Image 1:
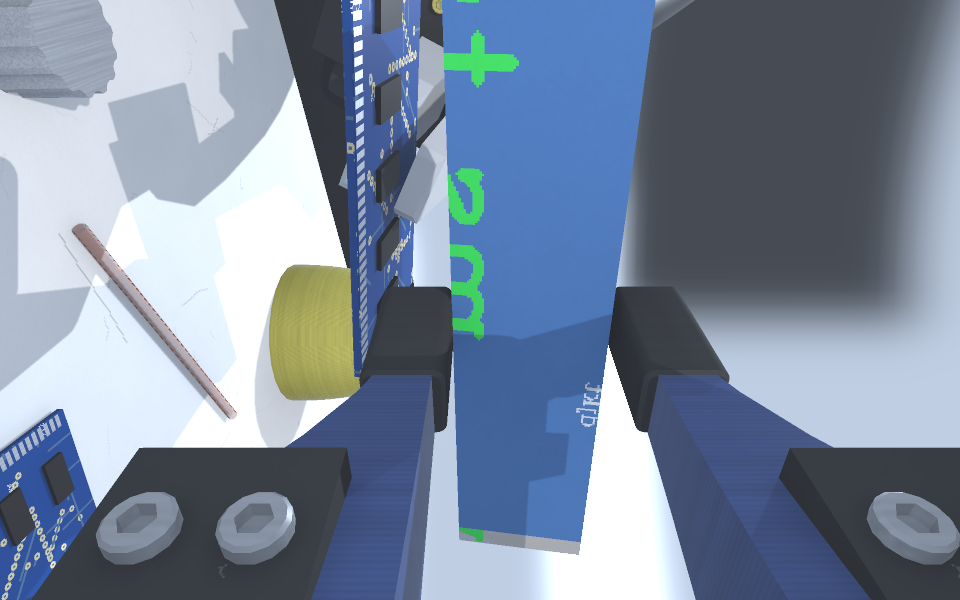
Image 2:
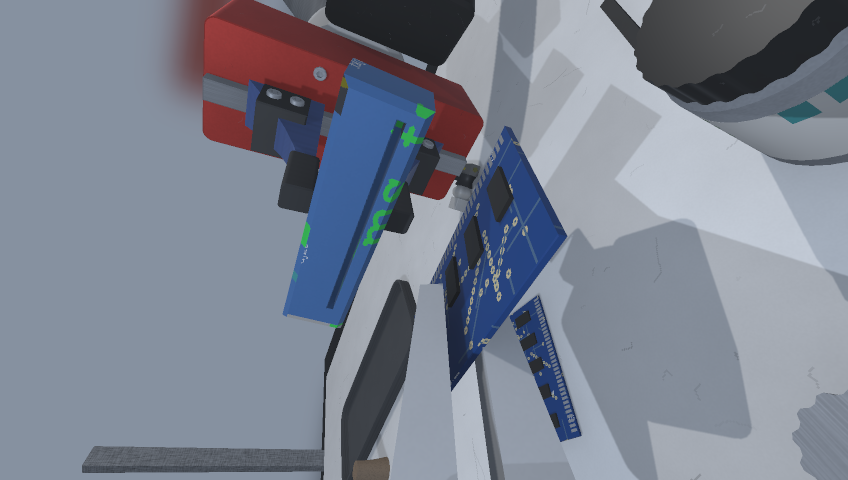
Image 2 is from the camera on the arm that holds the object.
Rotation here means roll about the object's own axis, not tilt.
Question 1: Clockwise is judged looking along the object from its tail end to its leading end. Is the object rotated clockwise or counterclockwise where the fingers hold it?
clockwise
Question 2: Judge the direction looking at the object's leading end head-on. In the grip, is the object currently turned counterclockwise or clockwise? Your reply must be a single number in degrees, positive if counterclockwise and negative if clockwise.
21
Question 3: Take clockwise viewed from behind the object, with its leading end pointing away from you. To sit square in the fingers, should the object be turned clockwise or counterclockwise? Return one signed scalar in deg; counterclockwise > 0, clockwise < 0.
21
